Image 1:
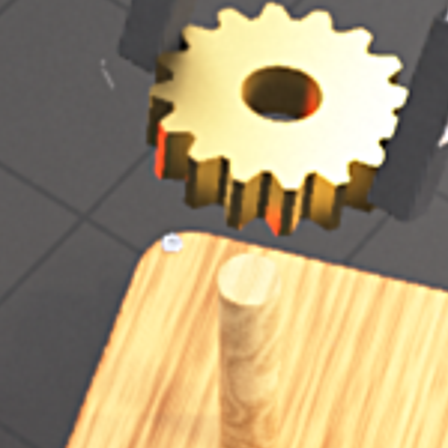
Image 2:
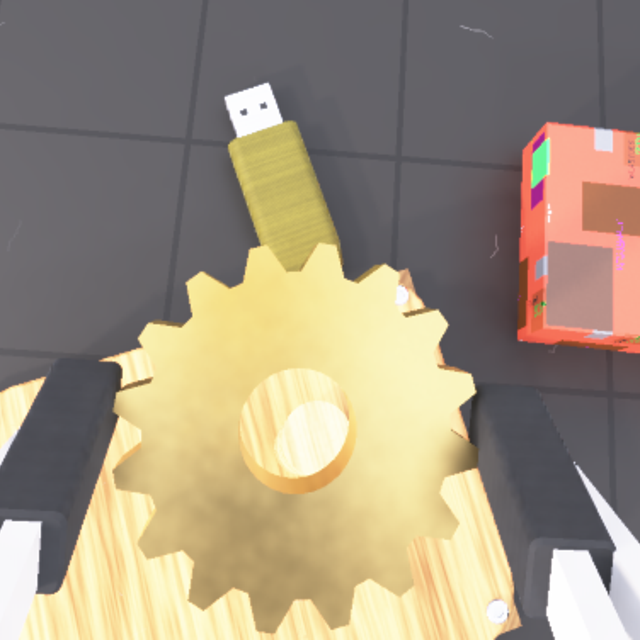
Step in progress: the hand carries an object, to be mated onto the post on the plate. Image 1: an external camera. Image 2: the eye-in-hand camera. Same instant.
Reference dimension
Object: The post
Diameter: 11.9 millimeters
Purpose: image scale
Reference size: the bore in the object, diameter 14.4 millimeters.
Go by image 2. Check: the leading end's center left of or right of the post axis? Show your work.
Leading end at (294, 419), post at (317, 438)
Gap along the axis ≈ 46.5 mm
Pushed straight on, it lands at (283, 431)
Its miss has a component of 33.4 px left
Scale that way ≈ 5.93 px/mm
Offset = 33.4 / 5.93 = 5.6 mm
Answer: Left

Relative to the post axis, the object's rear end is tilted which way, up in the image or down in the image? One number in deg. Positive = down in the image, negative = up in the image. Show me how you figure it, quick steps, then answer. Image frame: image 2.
Leading end at (294, 419)
10 mm back along its center line: (297, 428)
If it were straight, that would be at (297, 415)
The difference has a component of 13.3 px down in the image
At about 8.68 px/mm, that's 13.3 / 8.68 = 1.5 mm
Its rear end leans asin(1.5 / 10) = 9° that way, so its leading end points up in the image
Answer: +9

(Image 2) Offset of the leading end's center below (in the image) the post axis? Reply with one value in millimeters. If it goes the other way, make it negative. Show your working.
Leading end at (294, 419), post at (317, 438)
Gap along the axis ≈ 46.5 mm
Pushed straight on, it lands at (283, 431)
Its miss has a component of 6.7 px up in the image
Scale that way ≈ 6.35 px/mm
Offset = 6.7 / 6.35 = 1.1 mm
Answer: -1.1
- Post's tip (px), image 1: (249, 279)
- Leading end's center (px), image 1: (275, 142)
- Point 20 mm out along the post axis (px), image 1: (250, 215)
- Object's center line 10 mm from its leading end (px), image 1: (281, 100)
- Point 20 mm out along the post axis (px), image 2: (324, 434)
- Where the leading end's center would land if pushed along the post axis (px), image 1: (271, 296)

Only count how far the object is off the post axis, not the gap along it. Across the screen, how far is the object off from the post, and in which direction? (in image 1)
4.2 mm to the right

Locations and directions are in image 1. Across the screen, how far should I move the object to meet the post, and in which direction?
4.2 mm to the left

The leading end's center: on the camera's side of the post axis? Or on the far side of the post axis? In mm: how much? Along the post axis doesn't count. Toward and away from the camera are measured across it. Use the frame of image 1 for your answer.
Camera's side, 3.9 mm

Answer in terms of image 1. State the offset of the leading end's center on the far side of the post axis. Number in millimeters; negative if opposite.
-3.9
